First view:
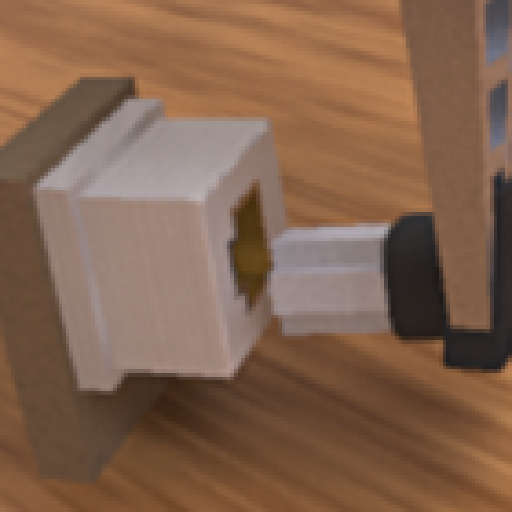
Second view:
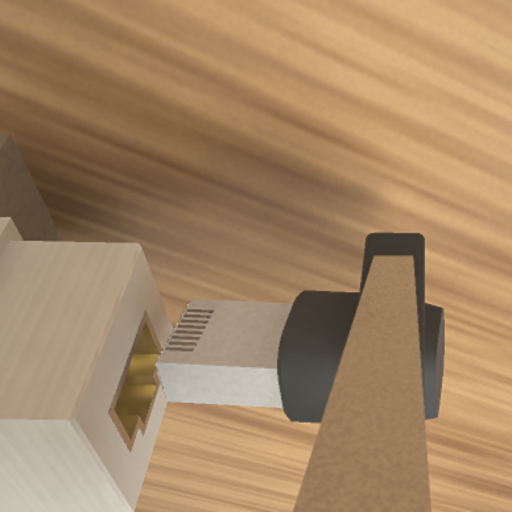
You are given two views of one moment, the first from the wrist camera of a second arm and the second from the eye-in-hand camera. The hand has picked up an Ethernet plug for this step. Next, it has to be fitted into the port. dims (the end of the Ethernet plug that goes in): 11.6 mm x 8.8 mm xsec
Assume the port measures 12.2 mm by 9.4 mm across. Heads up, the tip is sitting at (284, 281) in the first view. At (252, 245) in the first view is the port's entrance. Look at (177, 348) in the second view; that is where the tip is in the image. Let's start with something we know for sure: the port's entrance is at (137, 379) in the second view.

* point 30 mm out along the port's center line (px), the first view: (488, 256)
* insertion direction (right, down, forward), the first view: [-0.95, -0.06, 0.29]
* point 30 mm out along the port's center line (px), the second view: (384, 384)
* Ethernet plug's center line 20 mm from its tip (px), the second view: (334, 356)
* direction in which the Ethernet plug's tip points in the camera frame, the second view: [-1.00, -0.04, 0.07]
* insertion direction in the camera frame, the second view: [-1.00, -0.02, -0.01]
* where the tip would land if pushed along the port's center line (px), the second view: (149, 347)
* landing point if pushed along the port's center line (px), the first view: (257, 280)
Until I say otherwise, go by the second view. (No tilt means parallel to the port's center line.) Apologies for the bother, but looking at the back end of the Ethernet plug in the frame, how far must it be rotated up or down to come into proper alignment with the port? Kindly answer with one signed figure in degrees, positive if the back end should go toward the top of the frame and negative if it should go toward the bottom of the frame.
+2°
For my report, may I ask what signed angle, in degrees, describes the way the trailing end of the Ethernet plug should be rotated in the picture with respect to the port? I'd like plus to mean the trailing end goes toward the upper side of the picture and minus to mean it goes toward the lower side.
+2°
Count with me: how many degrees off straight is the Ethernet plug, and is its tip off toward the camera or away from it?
4 degrees, away from the camera.
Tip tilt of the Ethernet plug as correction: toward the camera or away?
As correction, the tip should be tilted 4° toward the camera.
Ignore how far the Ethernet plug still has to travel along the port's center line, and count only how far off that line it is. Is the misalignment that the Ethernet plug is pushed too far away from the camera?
Yes
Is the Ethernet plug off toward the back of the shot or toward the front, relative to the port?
Toward the back
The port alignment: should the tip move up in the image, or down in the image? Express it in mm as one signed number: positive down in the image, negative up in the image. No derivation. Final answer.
3.9
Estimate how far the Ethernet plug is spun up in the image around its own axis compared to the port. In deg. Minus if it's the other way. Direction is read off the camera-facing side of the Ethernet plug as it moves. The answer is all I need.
12
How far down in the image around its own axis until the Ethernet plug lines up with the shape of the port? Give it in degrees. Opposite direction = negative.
12
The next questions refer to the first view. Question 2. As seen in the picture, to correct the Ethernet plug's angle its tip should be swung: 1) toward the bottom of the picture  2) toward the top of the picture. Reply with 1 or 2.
2
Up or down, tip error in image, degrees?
Down 5°
